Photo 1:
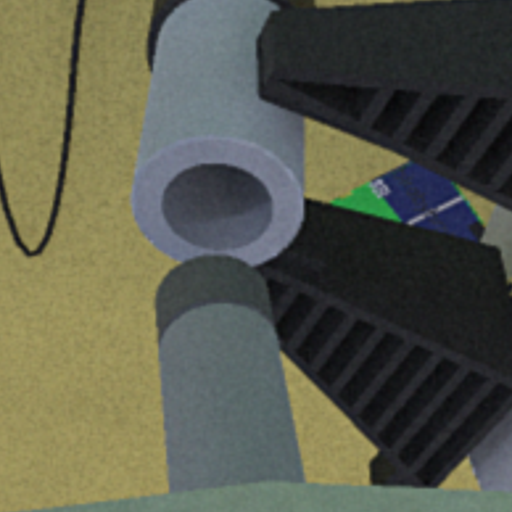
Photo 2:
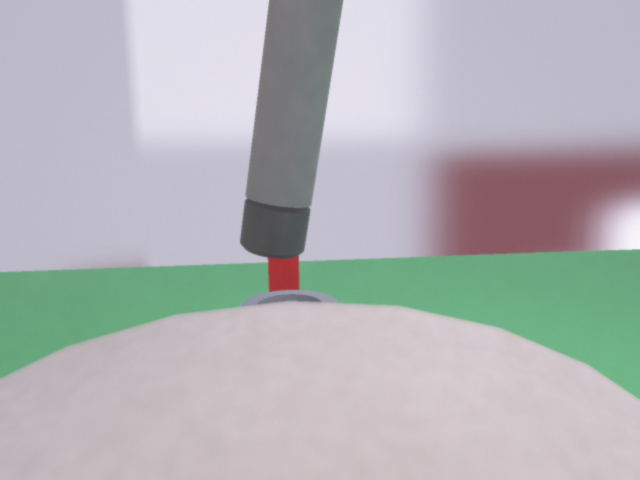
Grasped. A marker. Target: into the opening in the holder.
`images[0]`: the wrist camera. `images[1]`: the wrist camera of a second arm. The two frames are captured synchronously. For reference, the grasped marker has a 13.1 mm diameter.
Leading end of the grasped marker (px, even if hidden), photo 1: (211, 296)
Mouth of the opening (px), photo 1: (217, 208)
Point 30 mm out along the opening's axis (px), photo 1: (200, 390)
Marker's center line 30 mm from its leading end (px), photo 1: (236, 477)
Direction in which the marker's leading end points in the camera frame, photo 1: [-0.17, -0.59, 0.79]
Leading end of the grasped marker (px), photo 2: (271, 250)
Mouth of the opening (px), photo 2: (289, 303)
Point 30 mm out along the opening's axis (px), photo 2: (285, 158)
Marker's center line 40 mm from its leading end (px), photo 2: (300, 40)
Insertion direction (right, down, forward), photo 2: [0.02, 0.98, 0.18]
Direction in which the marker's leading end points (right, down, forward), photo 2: [-0.16, 0.96, 0.24]
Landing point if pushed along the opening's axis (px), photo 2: (273, 306)
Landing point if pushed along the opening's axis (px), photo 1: (217, 230)

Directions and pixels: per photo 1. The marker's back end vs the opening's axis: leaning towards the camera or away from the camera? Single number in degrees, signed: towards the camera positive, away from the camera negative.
+7

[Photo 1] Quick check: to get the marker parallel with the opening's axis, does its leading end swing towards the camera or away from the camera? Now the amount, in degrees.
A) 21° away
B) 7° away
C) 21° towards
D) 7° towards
D

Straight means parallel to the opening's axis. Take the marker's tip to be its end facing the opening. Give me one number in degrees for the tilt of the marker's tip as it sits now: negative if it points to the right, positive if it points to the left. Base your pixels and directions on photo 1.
+8°

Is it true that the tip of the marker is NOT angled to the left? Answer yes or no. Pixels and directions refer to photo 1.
no

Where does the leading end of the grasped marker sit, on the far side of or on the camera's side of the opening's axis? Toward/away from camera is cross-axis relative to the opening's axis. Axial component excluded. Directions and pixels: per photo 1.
Far side

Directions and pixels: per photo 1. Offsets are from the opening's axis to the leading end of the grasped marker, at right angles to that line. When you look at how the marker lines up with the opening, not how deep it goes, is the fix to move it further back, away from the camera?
No
